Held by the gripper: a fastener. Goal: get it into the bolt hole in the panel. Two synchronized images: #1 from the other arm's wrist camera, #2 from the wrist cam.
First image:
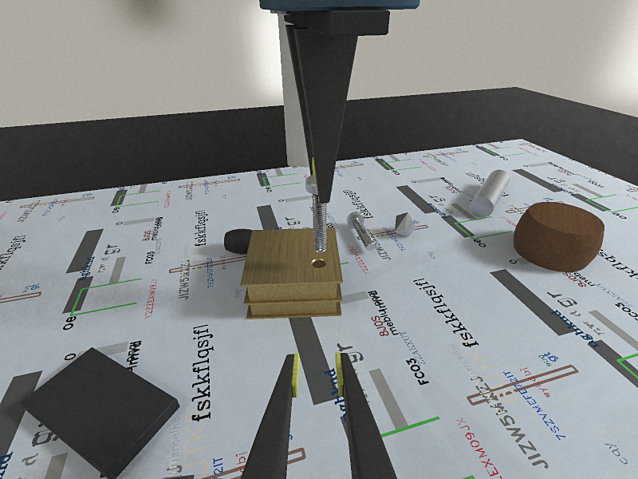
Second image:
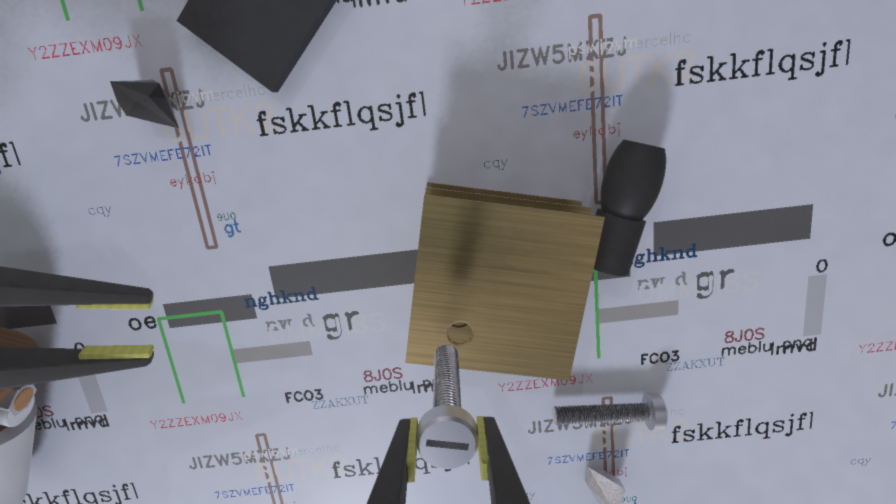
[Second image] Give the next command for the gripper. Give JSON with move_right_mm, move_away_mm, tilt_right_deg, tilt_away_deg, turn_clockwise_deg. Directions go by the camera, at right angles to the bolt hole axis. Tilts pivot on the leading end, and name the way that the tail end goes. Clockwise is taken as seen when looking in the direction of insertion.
{"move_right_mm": 5.1, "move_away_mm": 0.1, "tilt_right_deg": 0, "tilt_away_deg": 0, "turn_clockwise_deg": 0}
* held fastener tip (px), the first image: [320, 248]
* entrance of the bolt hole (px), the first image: [318, 263]
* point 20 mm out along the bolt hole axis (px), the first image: [318, 237]
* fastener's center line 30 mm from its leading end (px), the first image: [319, 205]
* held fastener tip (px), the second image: [446, 354]
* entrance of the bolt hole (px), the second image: [460, 333]
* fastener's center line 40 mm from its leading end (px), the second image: [447, 428]
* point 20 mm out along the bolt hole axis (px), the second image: [462, 360]
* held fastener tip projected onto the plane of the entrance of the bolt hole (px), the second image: [446, 334]
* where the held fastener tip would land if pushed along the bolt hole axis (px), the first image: [320, 268]
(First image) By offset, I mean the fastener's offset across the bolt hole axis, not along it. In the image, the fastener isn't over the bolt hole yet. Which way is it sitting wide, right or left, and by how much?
Right, 0.9 mm
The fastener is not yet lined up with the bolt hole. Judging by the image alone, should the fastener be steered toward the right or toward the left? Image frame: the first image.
Toward the left
